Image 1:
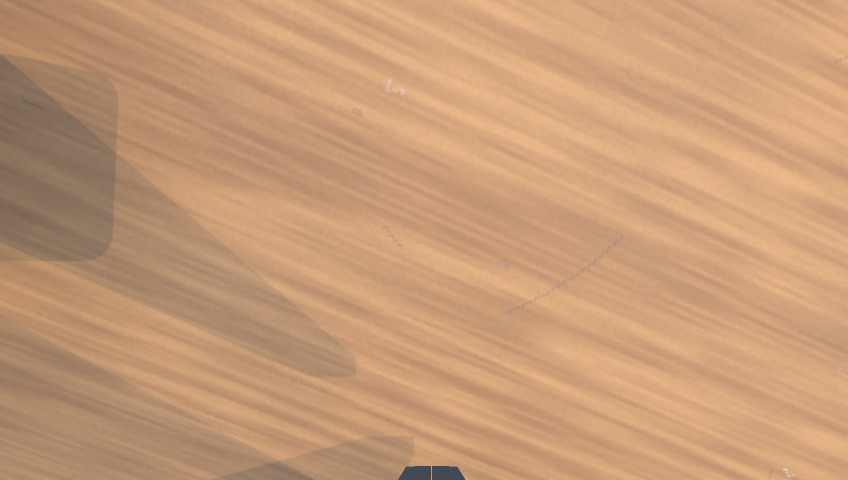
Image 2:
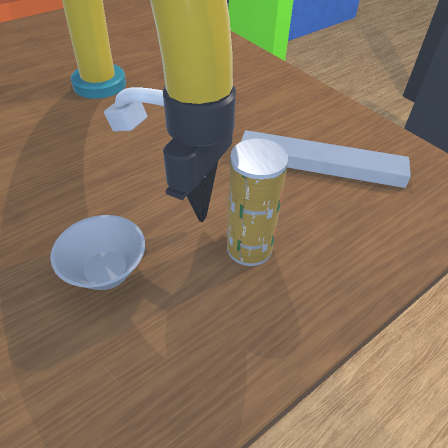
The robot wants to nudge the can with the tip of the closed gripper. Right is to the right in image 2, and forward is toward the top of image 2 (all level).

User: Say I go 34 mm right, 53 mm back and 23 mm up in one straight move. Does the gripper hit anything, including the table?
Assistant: Yes
